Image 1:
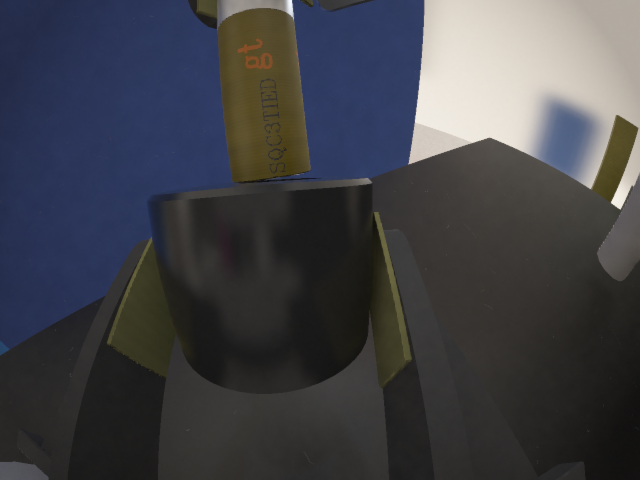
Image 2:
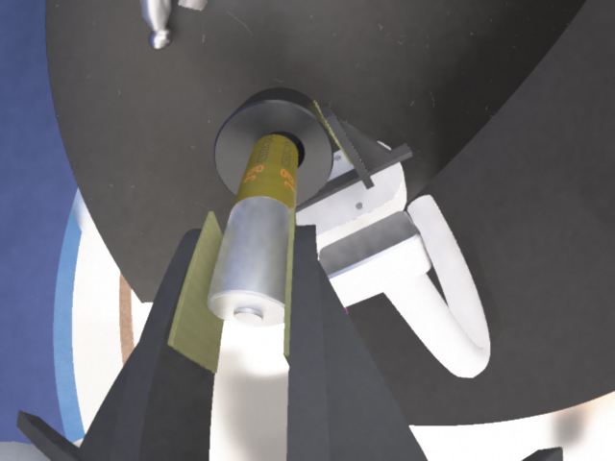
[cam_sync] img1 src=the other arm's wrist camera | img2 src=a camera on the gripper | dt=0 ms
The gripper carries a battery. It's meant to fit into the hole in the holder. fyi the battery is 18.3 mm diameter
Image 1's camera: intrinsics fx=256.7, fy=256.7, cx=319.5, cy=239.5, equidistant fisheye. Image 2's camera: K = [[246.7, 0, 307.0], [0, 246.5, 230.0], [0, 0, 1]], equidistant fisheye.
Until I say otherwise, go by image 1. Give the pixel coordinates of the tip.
(271, 176)
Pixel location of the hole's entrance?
(280, 180)
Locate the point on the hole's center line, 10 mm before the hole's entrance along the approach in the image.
(278, 136)
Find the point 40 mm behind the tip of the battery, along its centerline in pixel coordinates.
(255, 20)
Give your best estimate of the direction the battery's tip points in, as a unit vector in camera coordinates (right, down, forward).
[0.10, 0.94, 0.33]
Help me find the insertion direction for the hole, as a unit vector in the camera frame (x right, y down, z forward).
[0.04, 0.97, 0.26]
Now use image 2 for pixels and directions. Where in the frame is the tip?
(275, 155)
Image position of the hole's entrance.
(281, 153)
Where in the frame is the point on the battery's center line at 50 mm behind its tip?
(256, 257)
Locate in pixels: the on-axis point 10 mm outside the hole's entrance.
(279, 164)
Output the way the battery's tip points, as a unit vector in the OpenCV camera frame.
[-0.01, -0.72, 0.69]
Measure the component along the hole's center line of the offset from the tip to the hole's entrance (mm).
0.9 mm
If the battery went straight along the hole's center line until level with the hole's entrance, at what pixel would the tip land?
(275, 154)
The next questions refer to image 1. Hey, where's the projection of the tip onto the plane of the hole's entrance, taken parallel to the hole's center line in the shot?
(271, 180)
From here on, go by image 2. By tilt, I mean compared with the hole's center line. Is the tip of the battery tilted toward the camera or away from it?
toward
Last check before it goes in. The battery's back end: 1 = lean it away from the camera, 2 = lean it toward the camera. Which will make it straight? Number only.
2
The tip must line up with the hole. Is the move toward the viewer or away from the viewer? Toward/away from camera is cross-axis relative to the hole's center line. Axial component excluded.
toward
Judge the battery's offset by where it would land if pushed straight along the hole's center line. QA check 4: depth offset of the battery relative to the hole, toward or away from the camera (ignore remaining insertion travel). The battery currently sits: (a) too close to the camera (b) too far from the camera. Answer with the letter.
b
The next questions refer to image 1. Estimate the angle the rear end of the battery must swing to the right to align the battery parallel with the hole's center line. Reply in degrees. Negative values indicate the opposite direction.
5
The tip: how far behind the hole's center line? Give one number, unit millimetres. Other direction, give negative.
1.4
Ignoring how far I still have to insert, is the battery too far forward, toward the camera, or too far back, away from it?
It's too far back.
